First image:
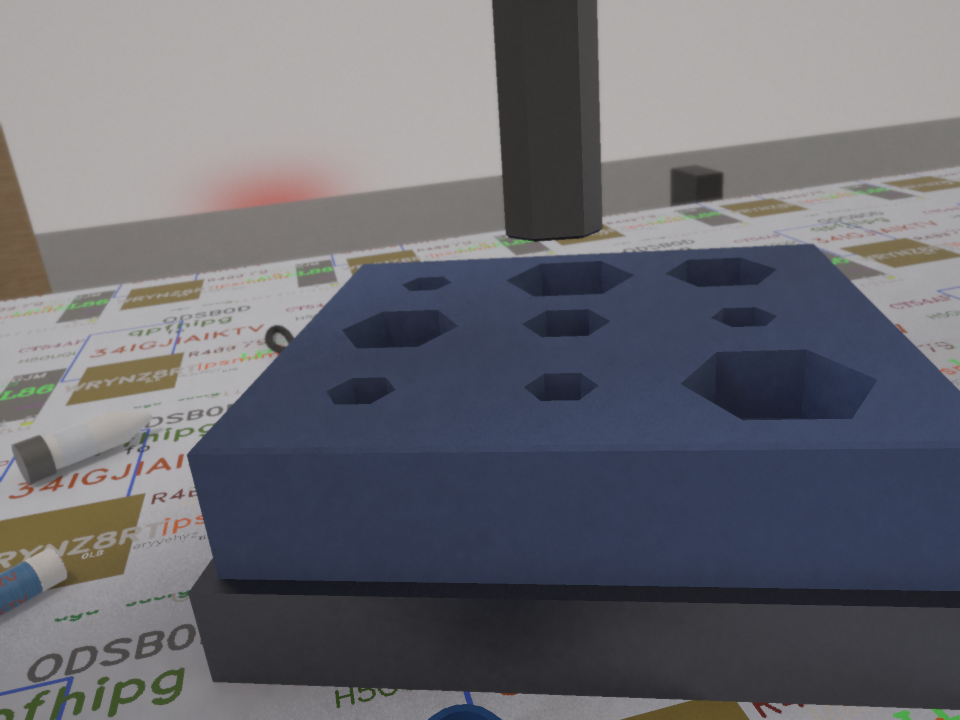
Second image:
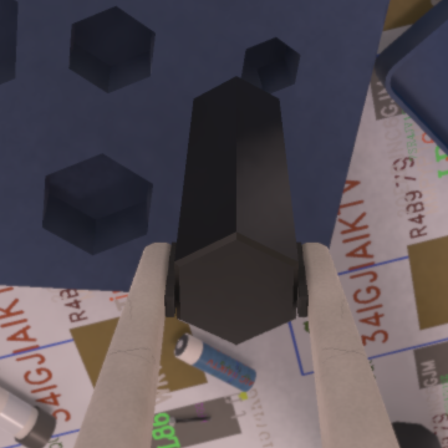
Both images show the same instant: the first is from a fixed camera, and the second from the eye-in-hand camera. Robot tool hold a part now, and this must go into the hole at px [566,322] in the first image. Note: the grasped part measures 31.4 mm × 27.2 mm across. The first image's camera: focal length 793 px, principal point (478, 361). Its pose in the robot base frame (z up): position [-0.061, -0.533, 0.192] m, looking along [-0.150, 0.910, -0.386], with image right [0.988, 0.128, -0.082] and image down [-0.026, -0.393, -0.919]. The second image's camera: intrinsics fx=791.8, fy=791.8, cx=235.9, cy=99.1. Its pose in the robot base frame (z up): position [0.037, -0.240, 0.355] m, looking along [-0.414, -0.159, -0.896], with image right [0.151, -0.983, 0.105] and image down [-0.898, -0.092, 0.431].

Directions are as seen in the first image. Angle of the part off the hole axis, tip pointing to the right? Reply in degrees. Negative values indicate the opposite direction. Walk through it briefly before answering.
Tip at (554, 234)
50 mm back along its center line: (547, 70)
If it were straight, that would be at (546, 70)
The difference has a component of 0.7 px to the right
At about 3.34 px/mm, that's 0.7 / 3.34 = 0.2 mm
Its back end leans asin(0.2 / 50) = 0° that way
Answer: 0
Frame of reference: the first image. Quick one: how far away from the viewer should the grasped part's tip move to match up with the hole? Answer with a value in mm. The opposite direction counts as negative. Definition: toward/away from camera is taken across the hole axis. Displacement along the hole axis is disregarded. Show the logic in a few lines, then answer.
The first image: tip at (554, 234), hole at (566, 322)
The second image: tip at (236, 119), hole at (111, 50)
Let g be the gap along the axis, d the offset away from the first image's camera, and s the offset to the right in the first image
s ≈ -2.7 mm
In the first image it looks 28.4 mm out along the axis: 0.94 g + 0.35 d = 28.4
In the second image it looks 41.4 mm across the axis (right is positive): -1.0 d - 0.05 s = 41.4
Solving: g = 45.6 mm, d = -41.3 mm
Answer: 41.3
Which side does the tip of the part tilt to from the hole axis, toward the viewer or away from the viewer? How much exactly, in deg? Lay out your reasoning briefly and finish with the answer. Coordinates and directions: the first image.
If it were straight, the part would be seen about 76° from end-on
It's seen about 82° from end-on
Its back end leans 82 - 76 = 6° away from the viewer, so its tip points toward the viewer
Answer: 6 deg toward
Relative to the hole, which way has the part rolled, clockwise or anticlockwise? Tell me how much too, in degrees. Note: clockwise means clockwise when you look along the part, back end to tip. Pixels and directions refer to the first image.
9 deg anticlockwise
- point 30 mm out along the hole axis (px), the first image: (562, 248)
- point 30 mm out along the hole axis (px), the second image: (108, 84)
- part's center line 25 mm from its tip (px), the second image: (236, 157)
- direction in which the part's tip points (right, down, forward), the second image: [0.00, -0.42, 0.91]
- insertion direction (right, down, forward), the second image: [-0.10, -0.43, 0.90]
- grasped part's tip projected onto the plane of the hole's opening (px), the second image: (223, 64)
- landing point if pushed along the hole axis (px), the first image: (560, 364)
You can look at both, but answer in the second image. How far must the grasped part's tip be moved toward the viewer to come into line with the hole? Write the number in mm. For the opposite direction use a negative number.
8.3
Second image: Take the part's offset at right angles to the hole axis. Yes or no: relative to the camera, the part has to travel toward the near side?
Yes
